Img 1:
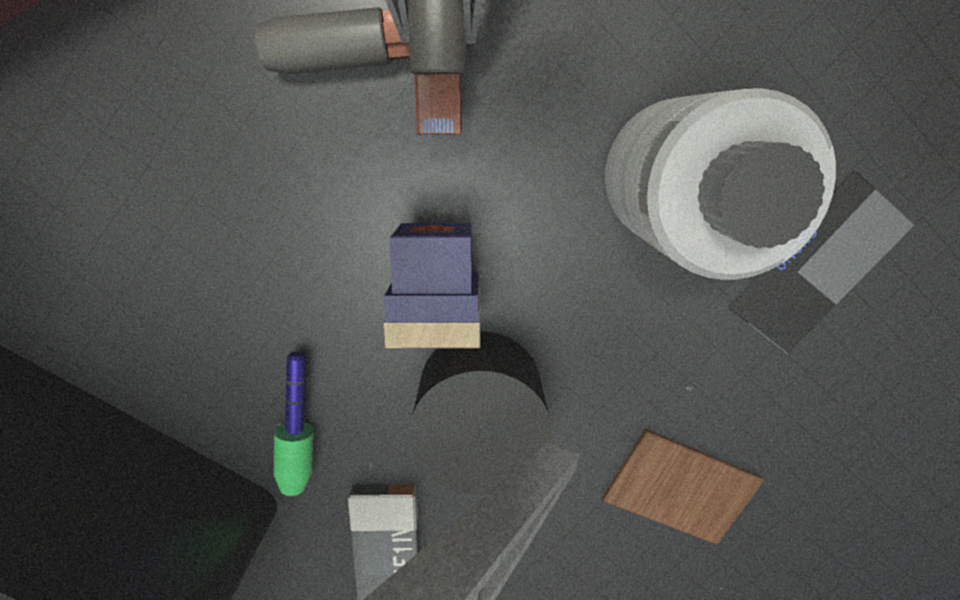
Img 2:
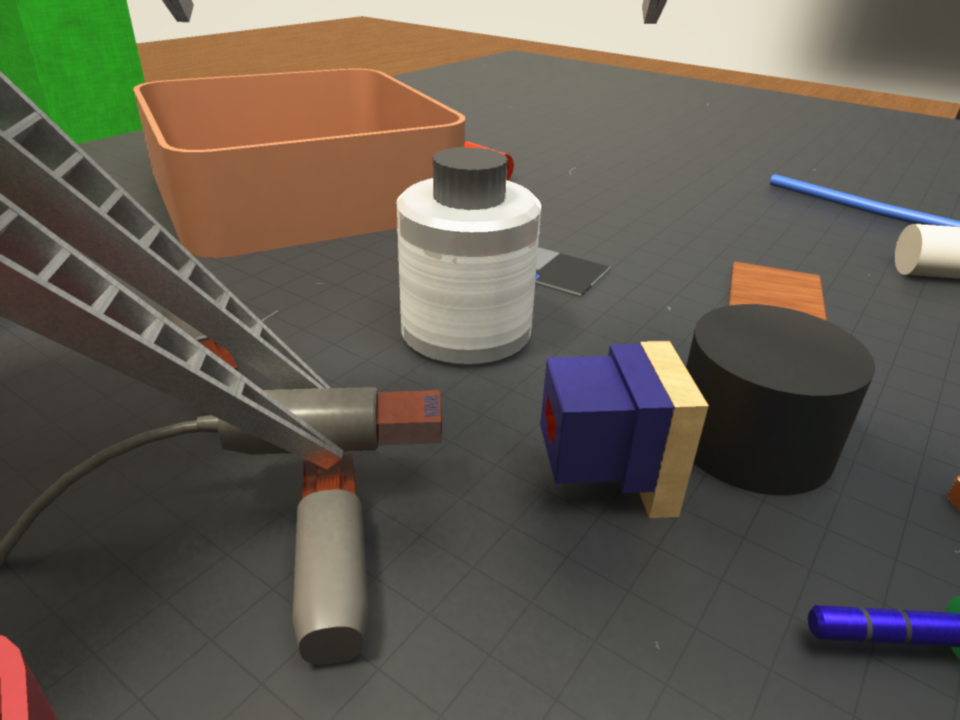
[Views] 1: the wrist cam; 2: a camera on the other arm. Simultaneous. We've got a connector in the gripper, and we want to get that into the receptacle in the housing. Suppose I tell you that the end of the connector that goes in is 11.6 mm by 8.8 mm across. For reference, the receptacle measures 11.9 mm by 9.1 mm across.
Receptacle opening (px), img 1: (433, 229)
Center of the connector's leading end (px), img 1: (439, 134)
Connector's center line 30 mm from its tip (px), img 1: (436, 9)
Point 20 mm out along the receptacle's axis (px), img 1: (430, 156)
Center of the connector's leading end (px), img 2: (441, 416)
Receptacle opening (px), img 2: (550, 419)
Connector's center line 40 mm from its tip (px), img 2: (268, 421)
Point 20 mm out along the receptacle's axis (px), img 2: (466, 422)
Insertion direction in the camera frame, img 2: [1.00, -0.02, 0.10]
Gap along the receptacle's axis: 2.59 cm
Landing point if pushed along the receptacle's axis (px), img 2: (548, 412)
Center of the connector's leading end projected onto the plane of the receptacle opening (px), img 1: (442, 229)
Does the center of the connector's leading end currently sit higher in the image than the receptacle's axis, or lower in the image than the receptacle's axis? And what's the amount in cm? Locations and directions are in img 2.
Higher, 0.16 cm
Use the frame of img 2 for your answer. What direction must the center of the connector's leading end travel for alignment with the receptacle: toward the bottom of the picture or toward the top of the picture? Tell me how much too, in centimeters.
Down, 0.16 cm
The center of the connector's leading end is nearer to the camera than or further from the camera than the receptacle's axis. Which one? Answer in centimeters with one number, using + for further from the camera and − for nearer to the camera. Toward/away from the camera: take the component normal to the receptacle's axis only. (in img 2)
+0.20
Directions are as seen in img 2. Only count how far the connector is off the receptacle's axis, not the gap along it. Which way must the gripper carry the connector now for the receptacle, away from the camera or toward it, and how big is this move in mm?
Toward the camera, 2.0 mm.
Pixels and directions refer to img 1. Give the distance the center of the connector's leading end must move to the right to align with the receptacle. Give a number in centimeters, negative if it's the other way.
-0.25
